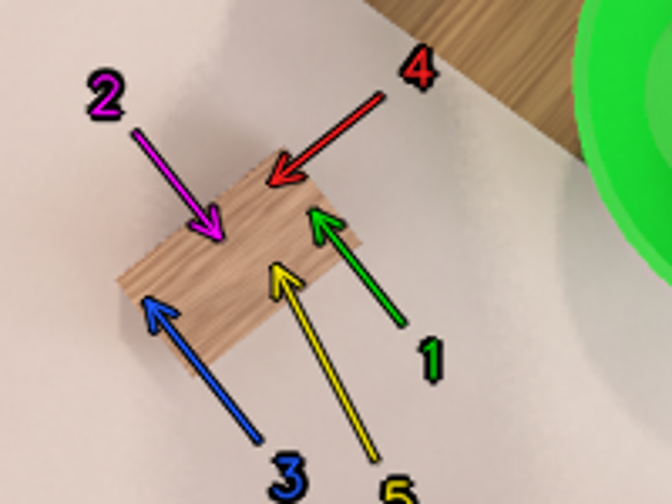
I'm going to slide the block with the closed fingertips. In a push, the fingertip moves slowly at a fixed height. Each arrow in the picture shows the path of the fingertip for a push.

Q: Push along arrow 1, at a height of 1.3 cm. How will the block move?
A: It slides, and turns counterclockwise by about 30° (seen from above).

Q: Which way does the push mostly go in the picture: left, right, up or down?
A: up

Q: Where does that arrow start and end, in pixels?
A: From (402, 323) to (313, 212)
